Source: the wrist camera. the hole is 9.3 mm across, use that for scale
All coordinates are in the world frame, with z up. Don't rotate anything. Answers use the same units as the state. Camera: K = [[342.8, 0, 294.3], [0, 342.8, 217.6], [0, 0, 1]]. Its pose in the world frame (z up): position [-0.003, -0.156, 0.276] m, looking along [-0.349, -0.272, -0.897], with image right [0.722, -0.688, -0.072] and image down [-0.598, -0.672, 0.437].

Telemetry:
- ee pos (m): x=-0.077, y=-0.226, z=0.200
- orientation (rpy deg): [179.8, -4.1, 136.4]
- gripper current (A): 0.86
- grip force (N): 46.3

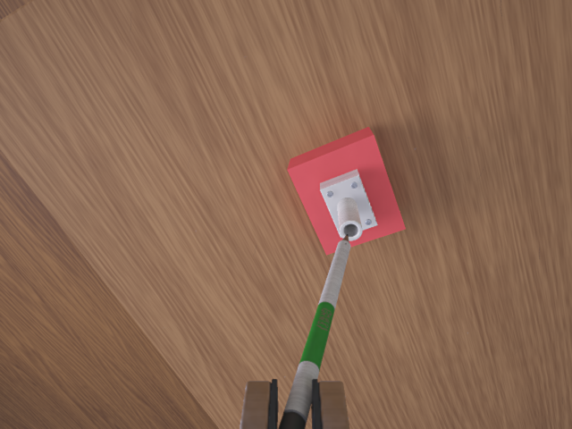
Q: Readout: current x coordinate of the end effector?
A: -0.077 m
